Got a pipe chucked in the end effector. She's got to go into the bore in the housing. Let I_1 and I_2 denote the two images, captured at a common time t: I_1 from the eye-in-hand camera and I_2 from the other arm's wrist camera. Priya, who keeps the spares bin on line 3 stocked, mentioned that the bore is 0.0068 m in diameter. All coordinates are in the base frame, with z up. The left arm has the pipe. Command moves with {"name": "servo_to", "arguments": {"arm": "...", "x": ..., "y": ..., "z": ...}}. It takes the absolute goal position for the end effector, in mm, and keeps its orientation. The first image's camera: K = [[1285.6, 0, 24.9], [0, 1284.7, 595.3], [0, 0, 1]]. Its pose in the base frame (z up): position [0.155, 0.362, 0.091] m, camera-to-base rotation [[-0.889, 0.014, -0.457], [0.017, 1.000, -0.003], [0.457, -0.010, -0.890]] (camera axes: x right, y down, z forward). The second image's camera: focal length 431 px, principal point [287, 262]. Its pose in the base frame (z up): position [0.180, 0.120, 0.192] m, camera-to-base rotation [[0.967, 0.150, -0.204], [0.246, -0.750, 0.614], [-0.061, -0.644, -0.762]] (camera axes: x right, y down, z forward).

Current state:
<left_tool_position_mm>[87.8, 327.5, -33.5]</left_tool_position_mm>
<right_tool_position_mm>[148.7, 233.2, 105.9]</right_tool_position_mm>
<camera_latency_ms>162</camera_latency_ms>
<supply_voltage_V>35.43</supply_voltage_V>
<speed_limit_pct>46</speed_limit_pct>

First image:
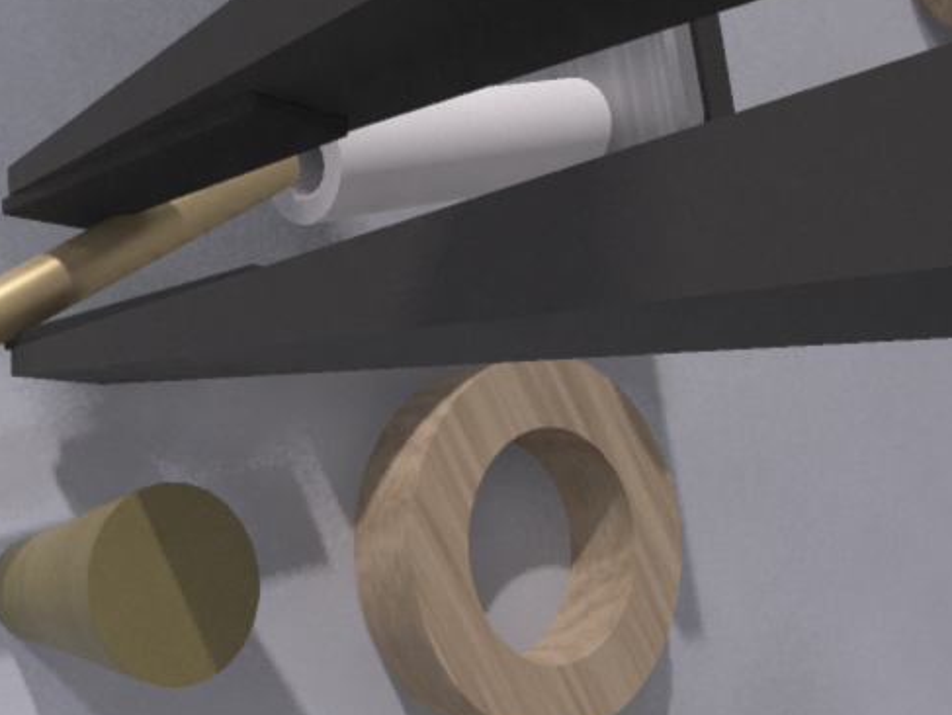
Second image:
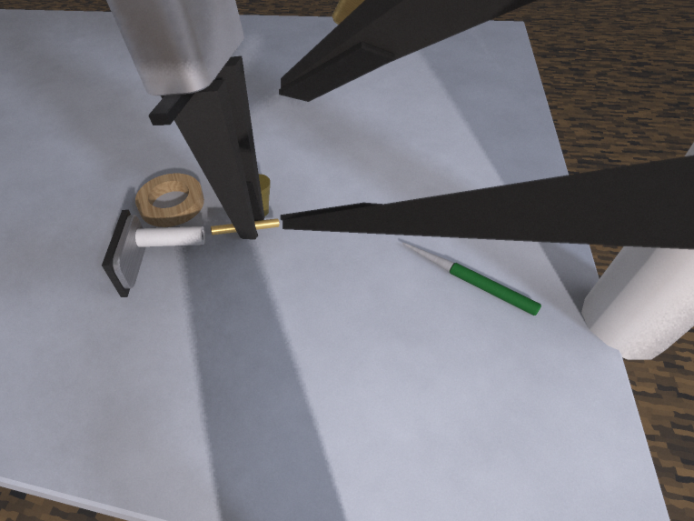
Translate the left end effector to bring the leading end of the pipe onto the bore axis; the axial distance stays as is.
{"name": "servo_to", "arguments": {"arm": "left", "x": 87.8, "y": 327.6, "z": -38.2}}
